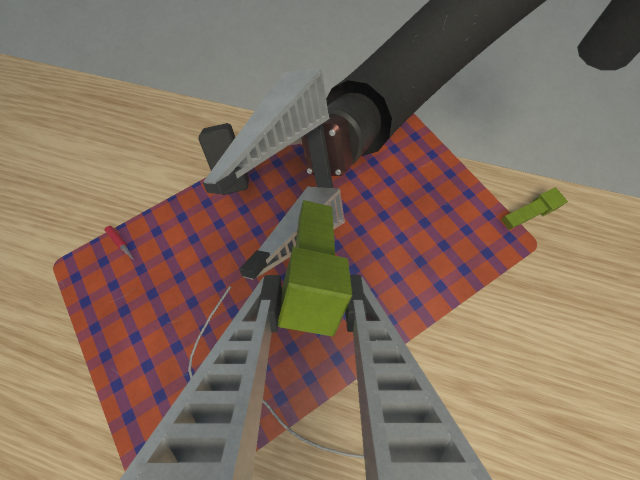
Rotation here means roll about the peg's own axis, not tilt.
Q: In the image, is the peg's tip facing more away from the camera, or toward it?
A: Away
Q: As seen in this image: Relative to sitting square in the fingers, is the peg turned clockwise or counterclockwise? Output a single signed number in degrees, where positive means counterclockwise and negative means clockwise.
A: -15
